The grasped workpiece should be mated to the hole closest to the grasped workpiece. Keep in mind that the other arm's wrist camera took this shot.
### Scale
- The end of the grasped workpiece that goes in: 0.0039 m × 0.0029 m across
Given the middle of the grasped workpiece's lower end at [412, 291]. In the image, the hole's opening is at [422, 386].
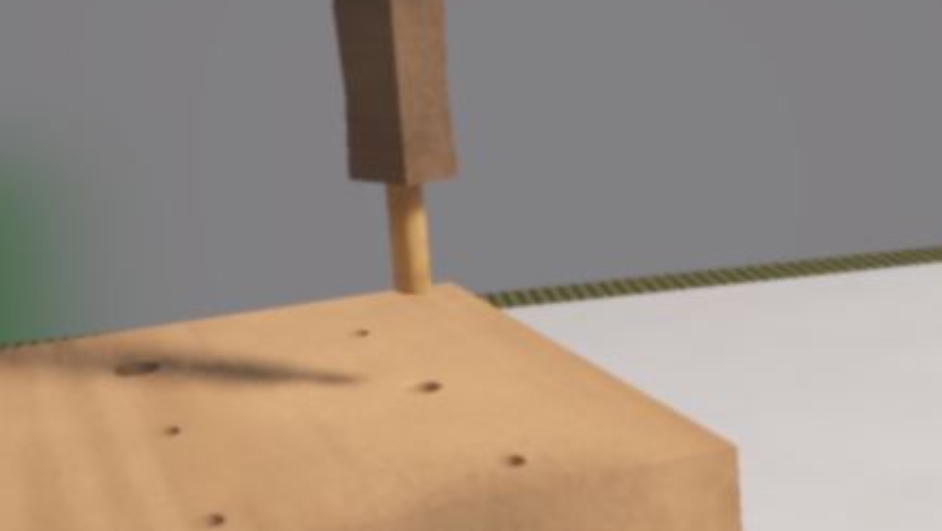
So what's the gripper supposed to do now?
Turn the grasped workpiece 22 degrees clockwise, as seen from its back end. Then slide it straight in.

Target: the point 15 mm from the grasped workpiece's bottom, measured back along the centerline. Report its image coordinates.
[399, 135]

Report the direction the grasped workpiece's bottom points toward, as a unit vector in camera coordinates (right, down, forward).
[0.07, 0.99, 0.15]

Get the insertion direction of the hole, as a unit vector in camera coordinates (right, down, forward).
[0.07, 0.99, 0.14]

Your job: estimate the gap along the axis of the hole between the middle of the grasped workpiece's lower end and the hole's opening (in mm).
9

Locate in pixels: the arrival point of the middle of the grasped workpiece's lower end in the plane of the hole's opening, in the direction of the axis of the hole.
[421, 386]

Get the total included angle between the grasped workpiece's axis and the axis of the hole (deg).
0

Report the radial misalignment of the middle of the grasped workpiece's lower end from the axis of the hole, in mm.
0
